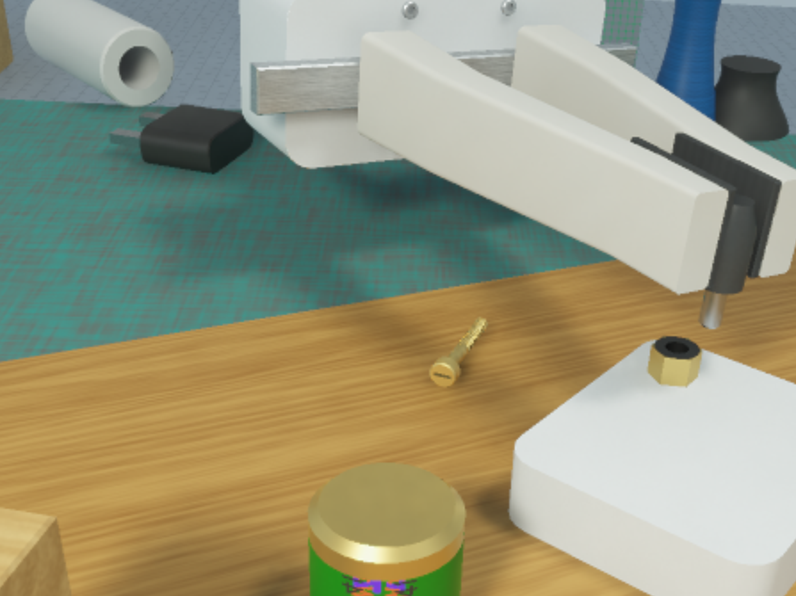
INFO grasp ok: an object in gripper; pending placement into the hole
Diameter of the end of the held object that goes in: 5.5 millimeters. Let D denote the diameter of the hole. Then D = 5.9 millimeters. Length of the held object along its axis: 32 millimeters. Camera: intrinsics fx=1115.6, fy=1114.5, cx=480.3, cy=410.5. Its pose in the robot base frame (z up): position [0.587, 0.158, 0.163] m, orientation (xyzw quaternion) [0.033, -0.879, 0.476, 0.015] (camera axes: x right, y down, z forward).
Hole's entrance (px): (677, 347)
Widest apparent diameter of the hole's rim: 24 px
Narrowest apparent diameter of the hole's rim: 11 px
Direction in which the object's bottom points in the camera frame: [-0.10, 0.85, 0.52]
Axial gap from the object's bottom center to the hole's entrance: 10.9 mm
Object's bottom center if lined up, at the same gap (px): (683, 309)
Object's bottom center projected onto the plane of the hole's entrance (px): (701, 364)
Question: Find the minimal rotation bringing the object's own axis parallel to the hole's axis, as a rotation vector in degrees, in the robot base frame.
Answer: [-2, 2, 0]
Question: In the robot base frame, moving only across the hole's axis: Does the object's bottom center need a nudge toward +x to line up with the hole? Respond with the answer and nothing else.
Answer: Yes
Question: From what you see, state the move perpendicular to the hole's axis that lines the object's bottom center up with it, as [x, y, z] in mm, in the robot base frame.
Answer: [5.2, -7.4, 0.0]
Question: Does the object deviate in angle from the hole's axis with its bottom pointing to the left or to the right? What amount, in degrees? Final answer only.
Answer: Left, 2.0°
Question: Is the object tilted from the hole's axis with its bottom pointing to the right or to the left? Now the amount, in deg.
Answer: Left, 2.0°
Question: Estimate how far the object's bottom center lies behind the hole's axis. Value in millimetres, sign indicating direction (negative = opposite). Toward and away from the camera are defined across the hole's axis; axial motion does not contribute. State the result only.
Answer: -6.2
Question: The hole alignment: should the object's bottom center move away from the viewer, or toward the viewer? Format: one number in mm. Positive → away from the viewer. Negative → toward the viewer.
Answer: 6.2
